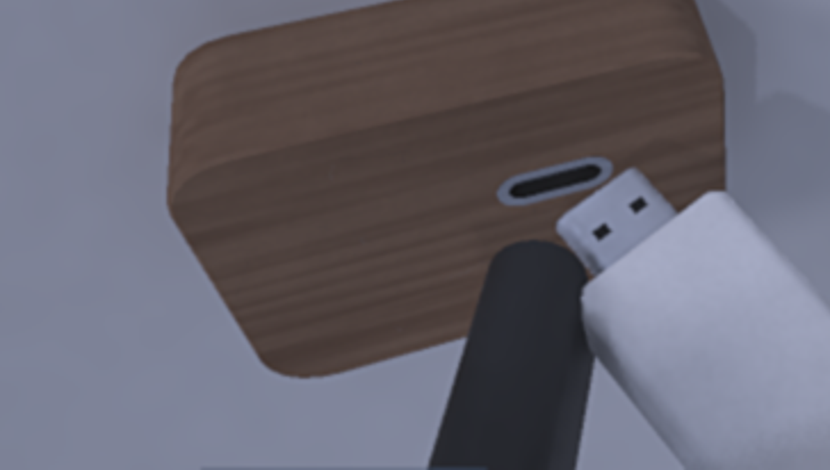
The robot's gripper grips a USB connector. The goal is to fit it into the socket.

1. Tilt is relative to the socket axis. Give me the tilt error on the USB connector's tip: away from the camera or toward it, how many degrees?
Toward the camera, 7.3°

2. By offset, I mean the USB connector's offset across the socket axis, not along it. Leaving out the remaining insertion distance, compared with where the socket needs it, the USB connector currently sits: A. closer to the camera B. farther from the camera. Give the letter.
A

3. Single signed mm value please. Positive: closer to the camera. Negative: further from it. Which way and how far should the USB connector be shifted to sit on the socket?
-8.0

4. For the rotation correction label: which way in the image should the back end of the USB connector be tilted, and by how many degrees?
Left, 24.1°

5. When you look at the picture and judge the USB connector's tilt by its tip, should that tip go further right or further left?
The tip should go further right.

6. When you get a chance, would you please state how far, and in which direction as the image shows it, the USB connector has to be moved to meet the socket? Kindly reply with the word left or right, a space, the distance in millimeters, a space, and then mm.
left 3.0 mm

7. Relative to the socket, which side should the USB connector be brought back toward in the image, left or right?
Left

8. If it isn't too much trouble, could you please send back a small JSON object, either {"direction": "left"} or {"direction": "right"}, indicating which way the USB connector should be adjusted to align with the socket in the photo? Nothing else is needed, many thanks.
{"direction": "left"}
